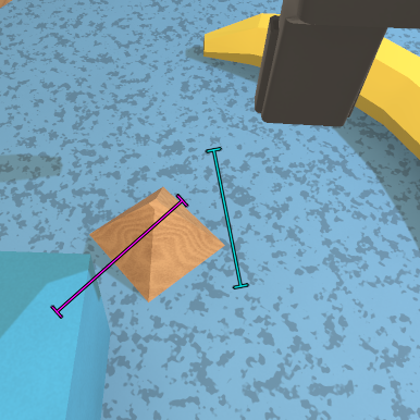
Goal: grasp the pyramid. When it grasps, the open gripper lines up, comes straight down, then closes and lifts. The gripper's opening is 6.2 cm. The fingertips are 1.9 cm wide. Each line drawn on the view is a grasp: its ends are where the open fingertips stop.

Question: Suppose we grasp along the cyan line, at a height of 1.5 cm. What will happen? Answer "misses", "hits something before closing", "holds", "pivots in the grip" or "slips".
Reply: misses
